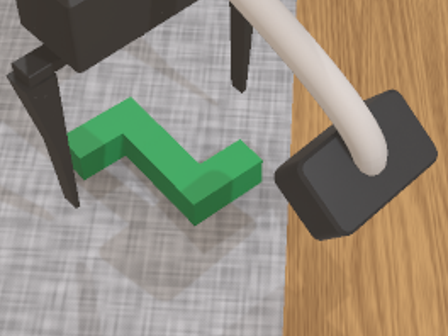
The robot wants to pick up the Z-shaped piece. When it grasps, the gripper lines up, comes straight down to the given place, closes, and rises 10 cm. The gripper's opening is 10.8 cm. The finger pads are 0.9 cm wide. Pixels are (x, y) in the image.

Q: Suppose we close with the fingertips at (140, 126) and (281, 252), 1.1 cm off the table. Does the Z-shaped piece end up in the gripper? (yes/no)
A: no
